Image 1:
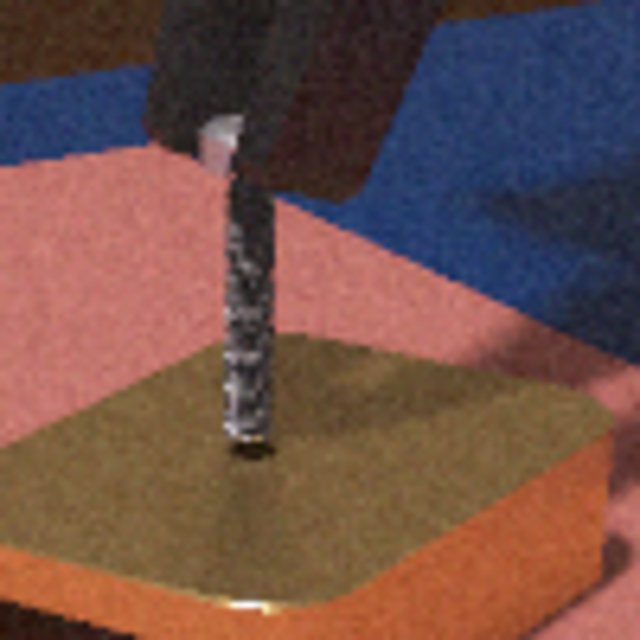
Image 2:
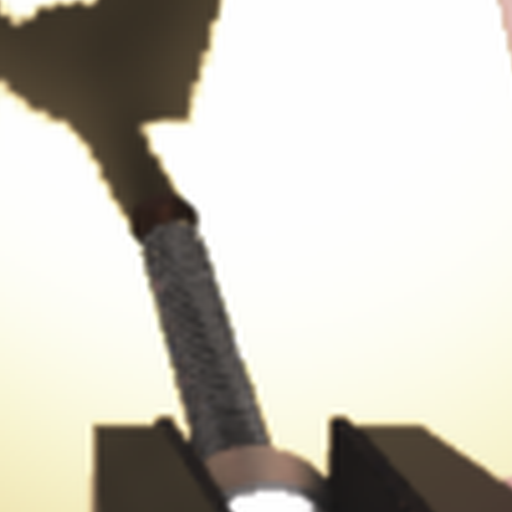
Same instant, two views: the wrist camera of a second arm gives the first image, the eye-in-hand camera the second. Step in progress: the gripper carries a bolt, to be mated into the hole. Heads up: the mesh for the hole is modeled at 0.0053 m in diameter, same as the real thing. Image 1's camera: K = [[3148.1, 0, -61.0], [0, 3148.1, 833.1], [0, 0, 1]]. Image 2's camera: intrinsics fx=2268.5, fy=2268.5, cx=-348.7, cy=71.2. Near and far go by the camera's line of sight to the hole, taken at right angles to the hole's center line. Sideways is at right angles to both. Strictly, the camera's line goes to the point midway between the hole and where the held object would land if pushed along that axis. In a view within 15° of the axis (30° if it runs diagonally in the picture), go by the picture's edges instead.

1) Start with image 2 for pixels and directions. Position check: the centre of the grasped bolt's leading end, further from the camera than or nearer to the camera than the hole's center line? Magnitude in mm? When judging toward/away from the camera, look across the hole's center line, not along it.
1 mm further
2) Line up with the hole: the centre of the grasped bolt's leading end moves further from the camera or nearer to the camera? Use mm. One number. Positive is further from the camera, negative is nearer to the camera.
-1
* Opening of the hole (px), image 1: [252, 450]
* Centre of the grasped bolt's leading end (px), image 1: [247, 434]
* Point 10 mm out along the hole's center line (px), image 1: [255, 353]
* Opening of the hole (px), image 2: [164, 223]
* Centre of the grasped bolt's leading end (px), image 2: [173, 249]
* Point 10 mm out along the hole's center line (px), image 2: [192, 308]
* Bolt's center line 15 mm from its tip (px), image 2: [213, 383]
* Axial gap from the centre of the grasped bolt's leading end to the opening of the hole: 2 mm
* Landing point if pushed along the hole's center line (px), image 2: [167, 233]
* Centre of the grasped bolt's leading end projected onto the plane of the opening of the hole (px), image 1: [247, 453]
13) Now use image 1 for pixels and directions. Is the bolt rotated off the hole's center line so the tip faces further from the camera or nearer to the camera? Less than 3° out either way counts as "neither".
neither
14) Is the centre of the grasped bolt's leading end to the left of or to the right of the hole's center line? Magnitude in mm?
1 mm left
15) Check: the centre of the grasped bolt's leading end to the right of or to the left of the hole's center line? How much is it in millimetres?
1 mm left
